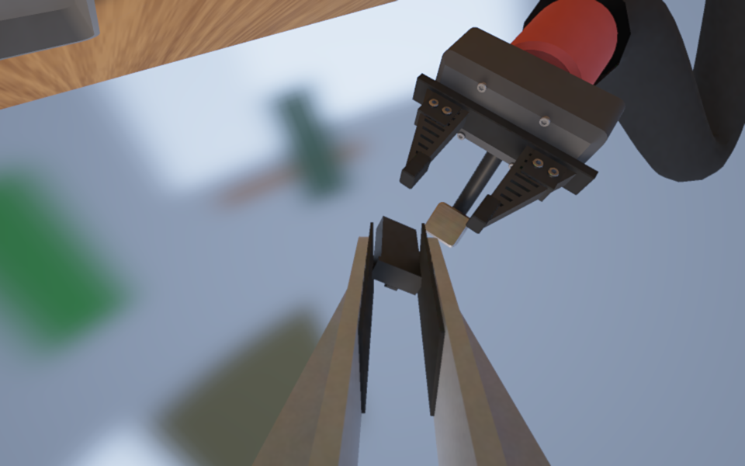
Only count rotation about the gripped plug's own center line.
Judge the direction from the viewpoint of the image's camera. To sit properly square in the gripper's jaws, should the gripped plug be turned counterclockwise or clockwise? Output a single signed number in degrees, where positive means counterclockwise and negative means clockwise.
25
